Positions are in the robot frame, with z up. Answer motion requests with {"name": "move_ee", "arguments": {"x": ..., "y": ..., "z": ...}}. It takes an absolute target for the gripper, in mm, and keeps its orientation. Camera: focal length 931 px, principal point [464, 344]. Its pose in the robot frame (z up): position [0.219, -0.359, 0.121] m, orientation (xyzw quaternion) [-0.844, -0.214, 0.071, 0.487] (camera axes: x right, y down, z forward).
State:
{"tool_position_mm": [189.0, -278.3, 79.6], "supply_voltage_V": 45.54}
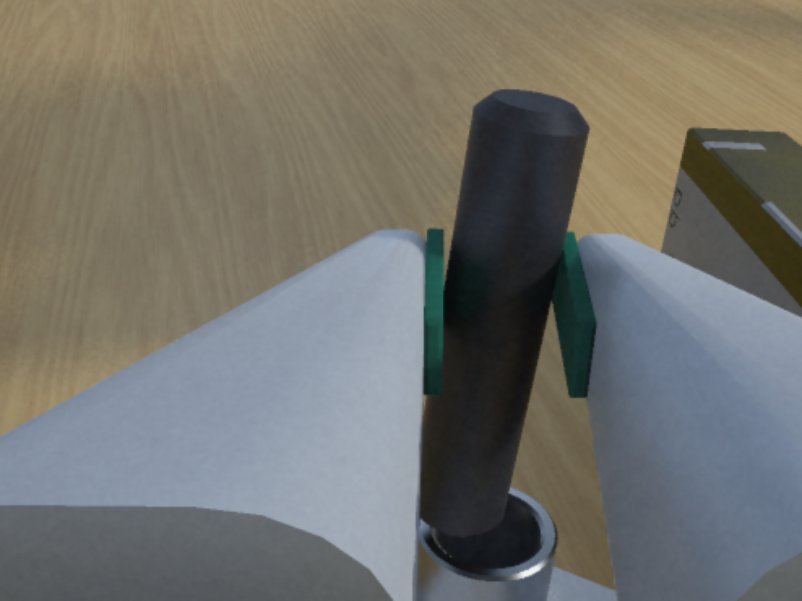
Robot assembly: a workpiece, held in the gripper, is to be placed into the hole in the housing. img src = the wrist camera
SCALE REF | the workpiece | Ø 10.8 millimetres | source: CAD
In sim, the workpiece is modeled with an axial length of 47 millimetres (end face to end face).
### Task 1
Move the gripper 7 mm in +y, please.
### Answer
{"name": "move_ee", "arguments": {"x": 189.0, "y": -271.3, "z": 79.6}}

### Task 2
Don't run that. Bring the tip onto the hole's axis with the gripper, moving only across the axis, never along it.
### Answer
{"name": "move_ee", "arguments": {"x": 192.3, "y": -276.2, "z": 79.6}}
